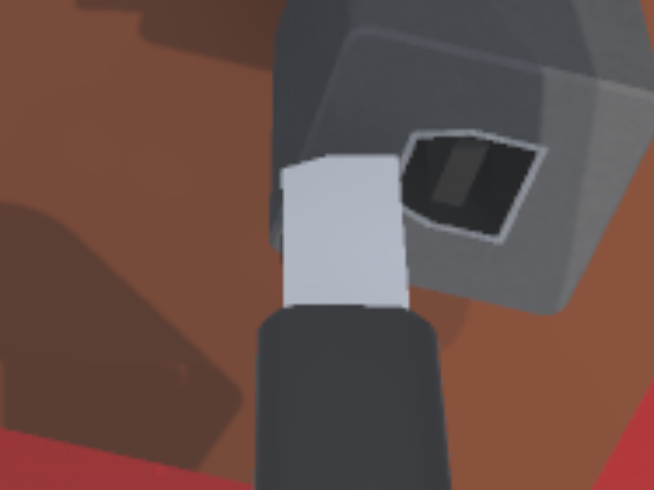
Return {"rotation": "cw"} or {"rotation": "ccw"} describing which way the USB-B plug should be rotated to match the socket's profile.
{"rotation": "cw"}
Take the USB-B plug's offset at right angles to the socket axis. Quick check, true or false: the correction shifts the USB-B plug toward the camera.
False
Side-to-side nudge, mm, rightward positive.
8.0 mm
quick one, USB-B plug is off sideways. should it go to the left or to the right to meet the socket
to the right
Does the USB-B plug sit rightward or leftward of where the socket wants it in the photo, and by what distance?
Leftward, 8.0 mm
